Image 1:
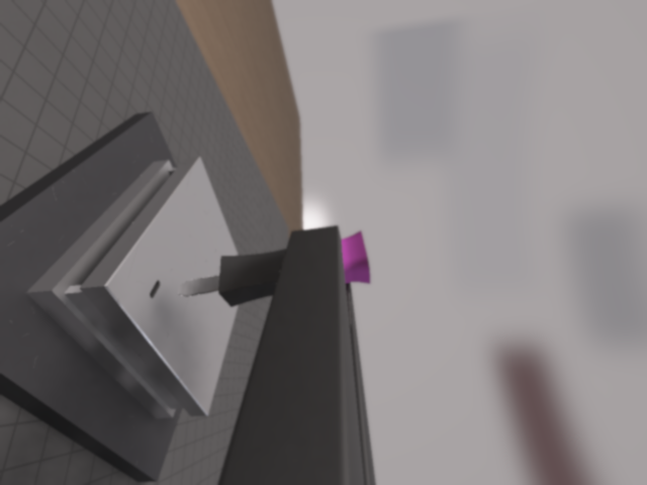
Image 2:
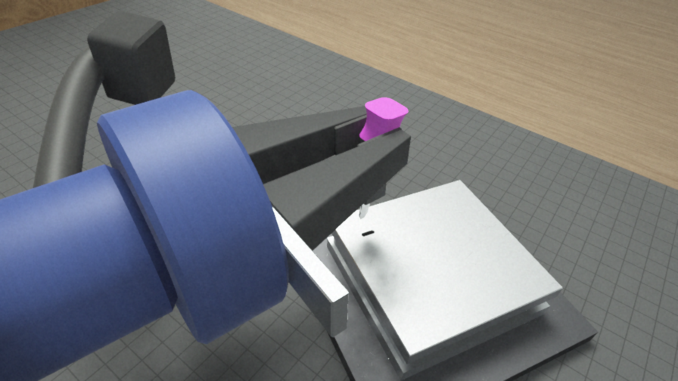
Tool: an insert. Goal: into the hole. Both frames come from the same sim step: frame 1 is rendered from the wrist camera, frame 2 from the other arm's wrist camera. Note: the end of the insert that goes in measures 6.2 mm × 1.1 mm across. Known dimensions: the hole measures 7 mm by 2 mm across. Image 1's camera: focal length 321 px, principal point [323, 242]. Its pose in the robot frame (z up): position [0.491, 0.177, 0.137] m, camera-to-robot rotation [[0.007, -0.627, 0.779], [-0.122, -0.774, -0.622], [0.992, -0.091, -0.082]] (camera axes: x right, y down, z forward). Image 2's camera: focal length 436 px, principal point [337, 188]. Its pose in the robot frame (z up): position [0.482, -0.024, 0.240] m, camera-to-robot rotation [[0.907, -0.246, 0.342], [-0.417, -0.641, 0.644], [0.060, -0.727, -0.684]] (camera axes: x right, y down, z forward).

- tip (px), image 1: [178, 290]
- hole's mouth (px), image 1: [155, 289]
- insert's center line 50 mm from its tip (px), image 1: [325, 264]
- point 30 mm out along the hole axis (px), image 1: [238, 282]
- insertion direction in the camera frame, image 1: [-0.99, 0.09, 0.08]
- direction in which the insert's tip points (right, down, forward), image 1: [-0.98, 0.17, 0.03]
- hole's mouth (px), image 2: [367, 233]
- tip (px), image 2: [362, 218]
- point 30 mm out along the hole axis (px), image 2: [374, 191]
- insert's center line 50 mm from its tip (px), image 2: [380, 134]
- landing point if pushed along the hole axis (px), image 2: [360, 232]
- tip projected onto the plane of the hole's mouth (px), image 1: [148, 292]
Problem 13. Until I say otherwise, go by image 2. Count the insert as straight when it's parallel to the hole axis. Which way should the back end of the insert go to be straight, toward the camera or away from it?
Toward the camera, by 5°.
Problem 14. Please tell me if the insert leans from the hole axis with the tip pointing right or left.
left
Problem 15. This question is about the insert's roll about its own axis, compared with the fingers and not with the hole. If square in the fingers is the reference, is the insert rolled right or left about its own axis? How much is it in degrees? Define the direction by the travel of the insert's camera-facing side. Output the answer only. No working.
right, 6 deg
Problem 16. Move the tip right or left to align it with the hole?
right
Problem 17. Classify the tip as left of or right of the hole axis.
left
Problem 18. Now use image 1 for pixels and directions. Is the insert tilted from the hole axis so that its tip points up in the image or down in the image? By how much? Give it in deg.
down, 5 deg
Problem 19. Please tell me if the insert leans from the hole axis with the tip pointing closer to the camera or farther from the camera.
closer
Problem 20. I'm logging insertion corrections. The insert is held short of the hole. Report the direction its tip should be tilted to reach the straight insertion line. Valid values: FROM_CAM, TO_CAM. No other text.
FROM_CAM
